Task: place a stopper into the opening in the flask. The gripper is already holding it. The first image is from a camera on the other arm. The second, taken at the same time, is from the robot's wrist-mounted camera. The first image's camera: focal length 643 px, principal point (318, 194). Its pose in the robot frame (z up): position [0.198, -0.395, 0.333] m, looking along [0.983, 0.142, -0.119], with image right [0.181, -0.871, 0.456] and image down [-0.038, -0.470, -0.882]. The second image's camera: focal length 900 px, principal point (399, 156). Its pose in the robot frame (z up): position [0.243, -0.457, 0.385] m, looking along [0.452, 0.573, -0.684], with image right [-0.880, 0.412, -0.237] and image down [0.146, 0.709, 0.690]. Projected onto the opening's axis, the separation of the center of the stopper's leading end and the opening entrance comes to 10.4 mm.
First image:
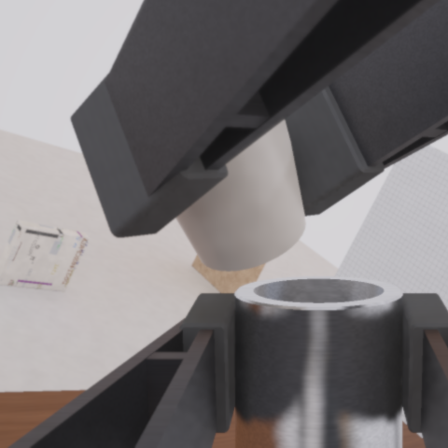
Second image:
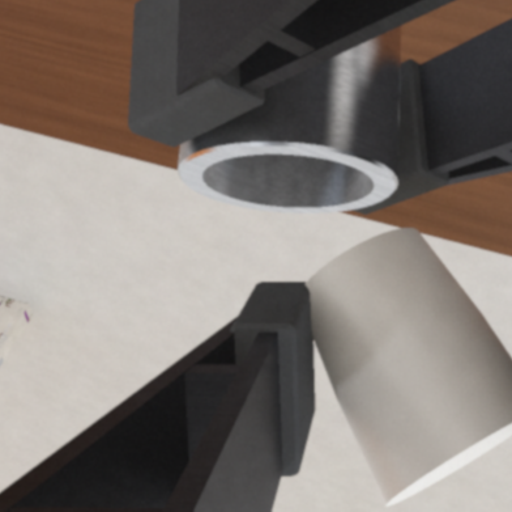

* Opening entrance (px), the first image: (318, 289)
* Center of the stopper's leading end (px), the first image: (252, 236)
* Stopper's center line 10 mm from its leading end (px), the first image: (234, 189)
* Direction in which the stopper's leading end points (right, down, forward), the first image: [0.26, 0.84, 0.48]
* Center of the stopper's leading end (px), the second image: (360, 267)
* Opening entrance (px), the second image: (288, 183)
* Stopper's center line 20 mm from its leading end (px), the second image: (428, 388)
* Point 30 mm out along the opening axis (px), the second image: (275, 400)
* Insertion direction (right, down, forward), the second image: [0.02, -0.94, 0.34]
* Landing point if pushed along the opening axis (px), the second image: (362, 199)
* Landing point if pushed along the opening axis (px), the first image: (252, 293)
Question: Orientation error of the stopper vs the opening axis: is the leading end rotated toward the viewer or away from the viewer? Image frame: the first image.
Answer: Away
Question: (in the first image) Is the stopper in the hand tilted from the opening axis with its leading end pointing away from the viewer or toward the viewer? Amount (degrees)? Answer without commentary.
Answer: 27 degrees away
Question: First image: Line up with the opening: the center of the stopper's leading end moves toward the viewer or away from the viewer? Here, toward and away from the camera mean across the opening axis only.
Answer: Away
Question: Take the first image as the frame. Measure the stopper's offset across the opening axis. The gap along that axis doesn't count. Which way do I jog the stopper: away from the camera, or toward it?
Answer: away
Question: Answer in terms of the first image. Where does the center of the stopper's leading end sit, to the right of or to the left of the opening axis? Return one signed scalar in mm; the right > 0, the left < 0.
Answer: -12
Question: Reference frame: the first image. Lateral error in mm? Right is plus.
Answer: -12 mm
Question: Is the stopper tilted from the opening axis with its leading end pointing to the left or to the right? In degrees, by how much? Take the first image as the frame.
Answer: 16 degrees right
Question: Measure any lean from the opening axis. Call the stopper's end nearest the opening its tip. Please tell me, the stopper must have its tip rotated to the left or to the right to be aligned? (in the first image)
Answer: To the left.
